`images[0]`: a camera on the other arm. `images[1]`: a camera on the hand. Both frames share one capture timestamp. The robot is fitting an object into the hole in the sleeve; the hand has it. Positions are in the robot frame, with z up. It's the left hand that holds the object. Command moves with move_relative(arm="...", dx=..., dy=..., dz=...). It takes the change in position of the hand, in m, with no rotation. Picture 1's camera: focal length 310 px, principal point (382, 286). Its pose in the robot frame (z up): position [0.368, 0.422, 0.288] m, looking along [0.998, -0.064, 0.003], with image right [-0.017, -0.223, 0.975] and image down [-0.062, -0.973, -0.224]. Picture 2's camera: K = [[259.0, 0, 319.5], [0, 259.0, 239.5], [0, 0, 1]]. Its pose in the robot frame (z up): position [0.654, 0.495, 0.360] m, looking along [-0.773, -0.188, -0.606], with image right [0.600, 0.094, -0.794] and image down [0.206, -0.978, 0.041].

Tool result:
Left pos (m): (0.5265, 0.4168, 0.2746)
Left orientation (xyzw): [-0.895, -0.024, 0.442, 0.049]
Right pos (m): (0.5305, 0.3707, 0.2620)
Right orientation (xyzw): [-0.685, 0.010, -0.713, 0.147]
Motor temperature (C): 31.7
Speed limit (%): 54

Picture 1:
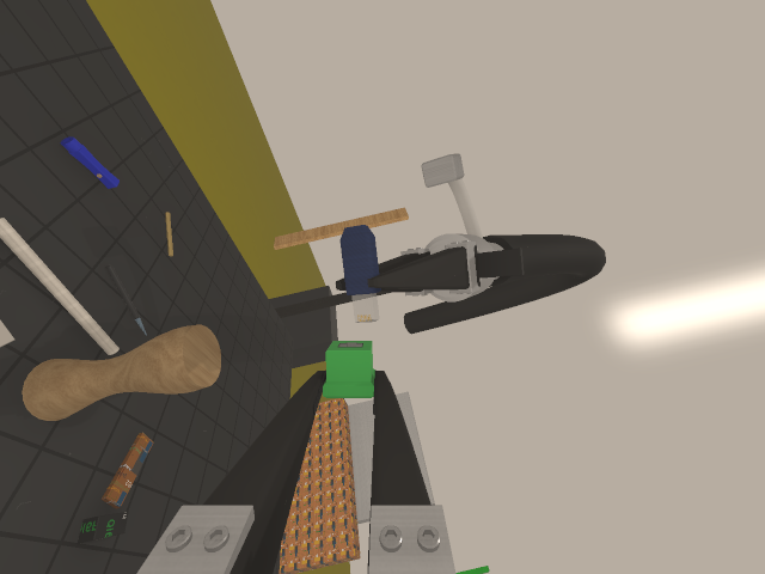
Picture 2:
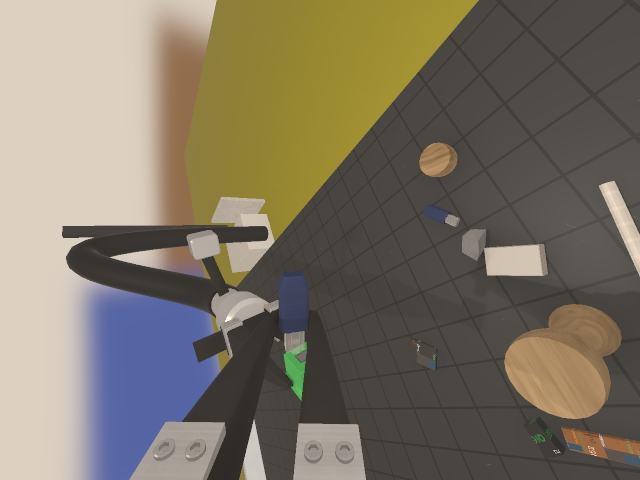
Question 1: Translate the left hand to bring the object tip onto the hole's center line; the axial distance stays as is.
move_relative(arm="left", dx=-0.0025, dy=0.0020, dz=-0.0086)
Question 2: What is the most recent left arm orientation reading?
[-0.895, -0.024, 0.442, 0.049]
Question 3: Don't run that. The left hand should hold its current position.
move_relative(arm="left", dx=0.0000, dy=0.0000, dz=0.0000)
